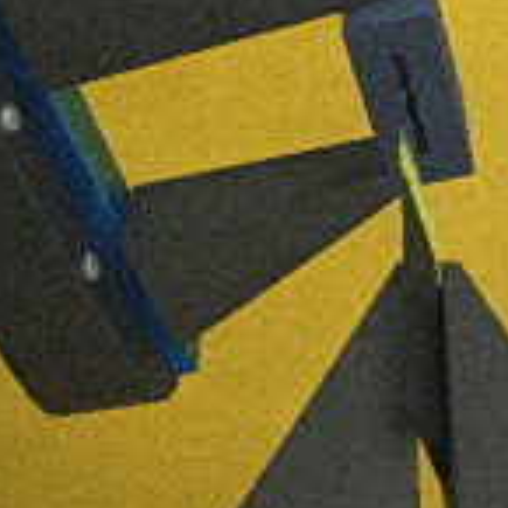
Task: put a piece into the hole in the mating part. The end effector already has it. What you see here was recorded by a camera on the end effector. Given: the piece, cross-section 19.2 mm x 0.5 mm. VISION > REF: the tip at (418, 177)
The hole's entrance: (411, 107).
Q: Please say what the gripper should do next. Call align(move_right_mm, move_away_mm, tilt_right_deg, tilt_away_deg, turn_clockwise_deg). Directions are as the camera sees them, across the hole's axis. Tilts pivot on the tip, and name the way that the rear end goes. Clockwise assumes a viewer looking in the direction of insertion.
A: align(-0.2, -4.9, 1, 1, 2)
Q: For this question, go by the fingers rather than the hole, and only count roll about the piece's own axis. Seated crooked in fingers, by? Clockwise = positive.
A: -17°
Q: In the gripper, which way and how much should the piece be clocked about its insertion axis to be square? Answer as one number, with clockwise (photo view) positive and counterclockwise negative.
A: 17°
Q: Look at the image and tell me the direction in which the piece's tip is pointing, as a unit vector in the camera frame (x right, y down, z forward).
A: [0.01, -0.48, 0.88]
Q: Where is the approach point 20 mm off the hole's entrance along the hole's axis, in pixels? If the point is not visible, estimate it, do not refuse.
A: (417, 185)
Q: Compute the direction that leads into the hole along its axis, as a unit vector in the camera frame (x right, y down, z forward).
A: [-0.02, -0.50, 0.87]
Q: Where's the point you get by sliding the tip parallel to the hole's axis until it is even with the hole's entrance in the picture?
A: (414, 131)
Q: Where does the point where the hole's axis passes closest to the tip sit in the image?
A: (414, 152)
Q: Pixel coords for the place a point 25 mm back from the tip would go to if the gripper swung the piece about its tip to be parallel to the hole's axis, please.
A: (426, 290)
